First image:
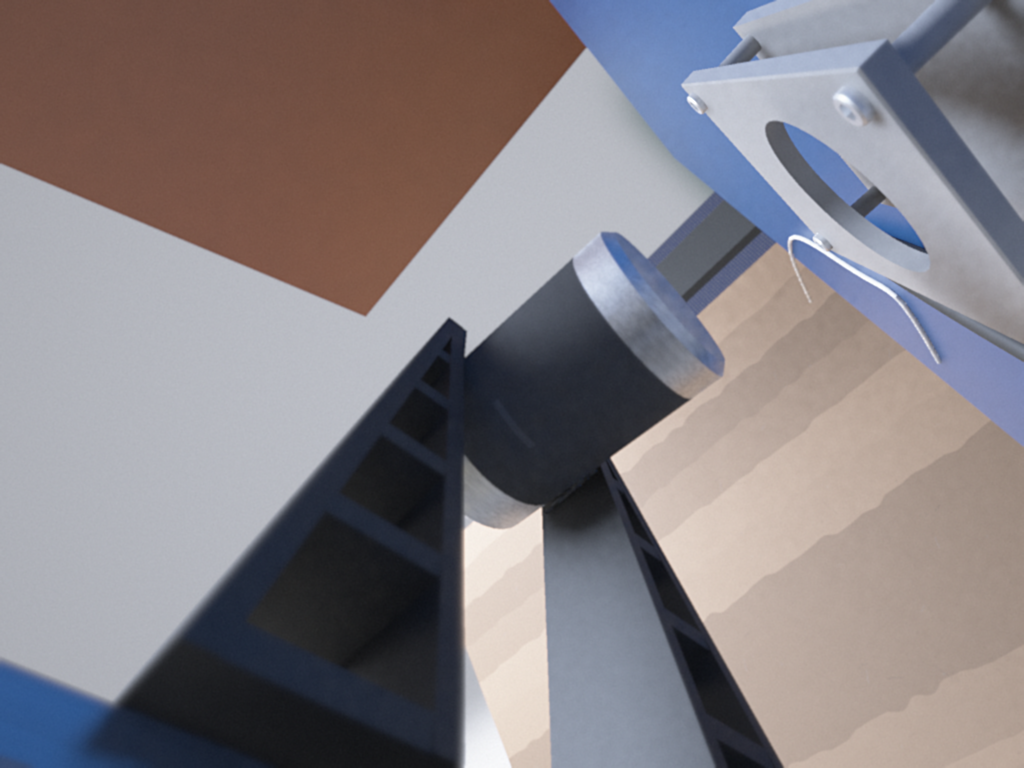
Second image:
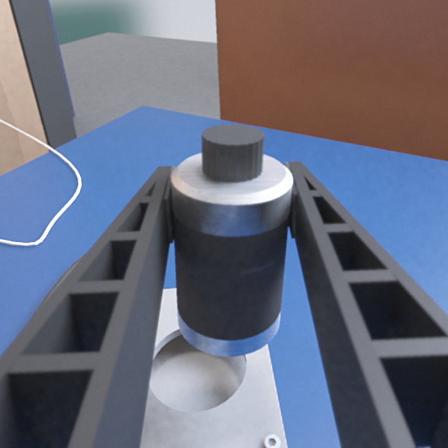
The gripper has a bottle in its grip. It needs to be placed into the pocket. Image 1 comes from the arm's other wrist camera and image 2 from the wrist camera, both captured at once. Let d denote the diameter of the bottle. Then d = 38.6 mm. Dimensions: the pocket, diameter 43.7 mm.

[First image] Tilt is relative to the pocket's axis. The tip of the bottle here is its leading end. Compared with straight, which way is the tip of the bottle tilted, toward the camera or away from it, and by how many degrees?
Toward the camera, 3°
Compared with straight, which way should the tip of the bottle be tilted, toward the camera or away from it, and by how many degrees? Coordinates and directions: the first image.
Away from the camera, 3°
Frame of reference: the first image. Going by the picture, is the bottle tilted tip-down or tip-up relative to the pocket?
tip-down
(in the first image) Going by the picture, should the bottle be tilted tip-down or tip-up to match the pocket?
tip-up
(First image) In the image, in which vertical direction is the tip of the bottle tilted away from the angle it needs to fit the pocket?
Down
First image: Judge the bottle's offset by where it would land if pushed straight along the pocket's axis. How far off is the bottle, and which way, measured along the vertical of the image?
9 mm toward the top
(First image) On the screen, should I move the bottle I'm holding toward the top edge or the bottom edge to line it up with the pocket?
bottom
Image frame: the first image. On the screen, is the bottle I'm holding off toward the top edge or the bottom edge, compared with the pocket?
top
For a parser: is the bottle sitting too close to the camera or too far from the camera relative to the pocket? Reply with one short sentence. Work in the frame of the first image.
It is too close to the camera.
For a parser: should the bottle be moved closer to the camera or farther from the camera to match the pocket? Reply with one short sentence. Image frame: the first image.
It should be moved farther from the camera.
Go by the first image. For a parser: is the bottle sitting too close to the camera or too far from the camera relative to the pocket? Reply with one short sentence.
It is too close to the camera.
